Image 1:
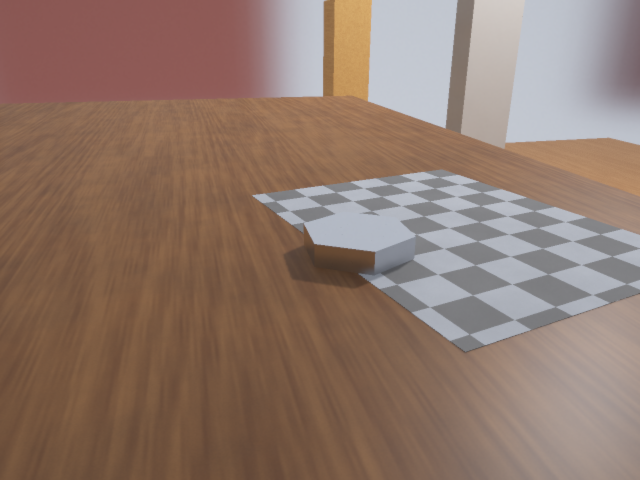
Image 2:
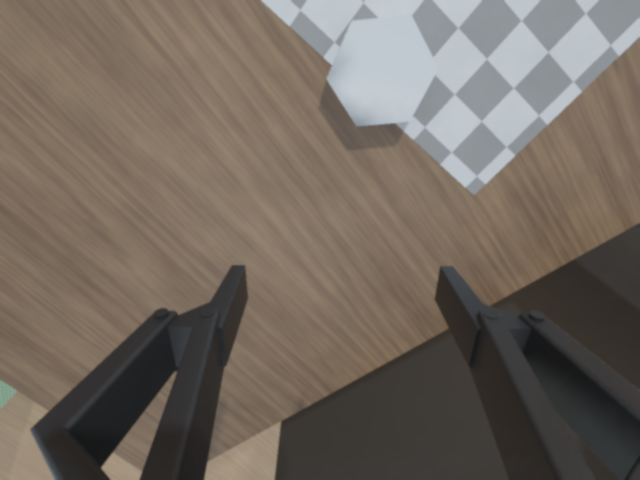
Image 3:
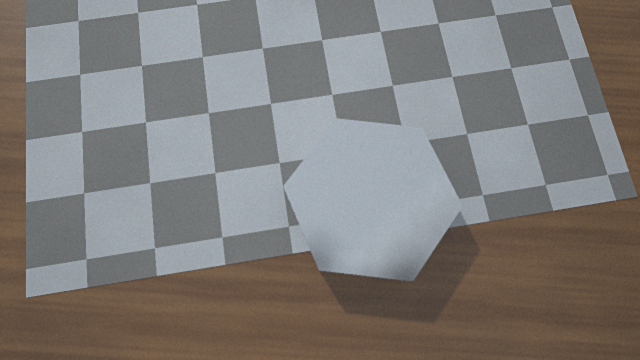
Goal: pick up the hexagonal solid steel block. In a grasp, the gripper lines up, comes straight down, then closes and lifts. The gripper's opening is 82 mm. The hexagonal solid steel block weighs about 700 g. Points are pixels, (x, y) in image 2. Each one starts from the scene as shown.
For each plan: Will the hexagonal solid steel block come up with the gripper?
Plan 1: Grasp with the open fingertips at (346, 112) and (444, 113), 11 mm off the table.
No.
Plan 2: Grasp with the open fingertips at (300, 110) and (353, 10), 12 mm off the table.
No.
